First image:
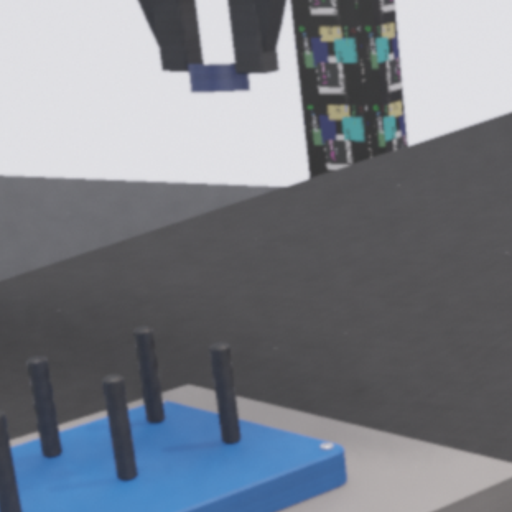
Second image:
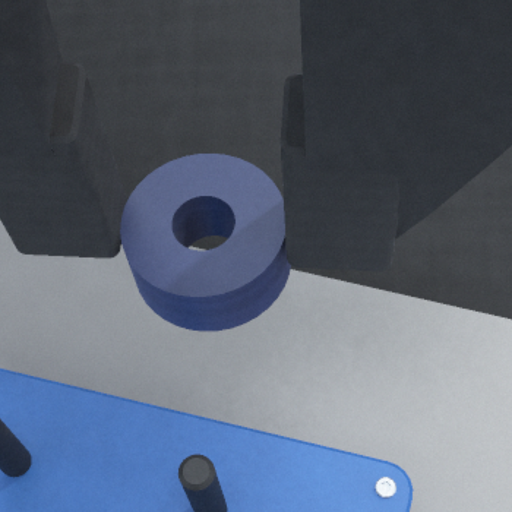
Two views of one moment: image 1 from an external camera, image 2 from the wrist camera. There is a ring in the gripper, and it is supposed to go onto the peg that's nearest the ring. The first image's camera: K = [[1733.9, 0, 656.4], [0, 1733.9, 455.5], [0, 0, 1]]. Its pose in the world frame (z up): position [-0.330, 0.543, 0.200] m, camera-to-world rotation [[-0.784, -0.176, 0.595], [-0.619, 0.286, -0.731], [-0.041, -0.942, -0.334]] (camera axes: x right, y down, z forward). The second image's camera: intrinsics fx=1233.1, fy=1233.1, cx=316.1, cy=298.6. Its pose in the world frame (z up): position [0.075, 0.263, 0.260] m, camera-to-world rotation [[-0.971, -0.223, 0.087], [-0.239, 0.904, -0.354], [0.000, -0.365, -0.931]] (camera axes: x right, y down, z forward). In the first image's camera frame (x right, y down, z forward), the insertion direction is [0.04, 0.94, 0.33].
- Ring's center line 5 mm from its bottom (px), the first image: (219, 74)
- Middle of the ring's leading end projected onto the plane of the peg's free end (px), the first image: (251, 342)
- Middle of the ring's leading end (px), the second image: (212, 261)
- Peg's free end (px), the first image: (219, 344)
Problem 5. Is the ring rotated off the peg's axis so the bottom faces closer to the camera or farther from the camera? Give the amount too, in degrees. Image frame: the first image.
Closer, 6°
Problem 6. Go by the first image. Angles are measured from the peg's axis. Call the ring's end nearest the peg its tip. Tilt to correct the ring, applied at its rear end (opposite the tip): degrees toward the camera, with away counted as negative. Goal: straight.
6°
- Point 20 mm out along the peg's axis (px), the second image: (184, 440)
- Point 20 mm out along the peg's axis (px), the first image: (211, 282)
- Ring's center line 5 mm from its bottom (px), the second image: (207, 238)
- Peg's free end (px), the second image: (196, 471)
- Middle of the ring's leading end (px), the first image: (220, 92)
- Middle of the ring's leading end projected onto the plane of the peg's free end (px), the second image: (248, 441)
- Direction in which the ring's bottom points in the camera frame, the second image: [0.04, 0.46, 0.89]
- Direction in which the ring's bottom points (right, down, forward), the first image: [0.04, 0.97, 0.22]
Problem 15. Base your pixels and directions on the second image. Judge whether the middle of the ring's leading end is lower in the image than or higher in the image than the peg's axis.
Higher
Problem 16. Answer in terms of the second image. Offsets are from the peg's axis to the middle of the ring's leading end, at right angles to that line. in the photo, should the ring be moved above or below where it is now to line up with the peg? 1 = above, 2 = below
2
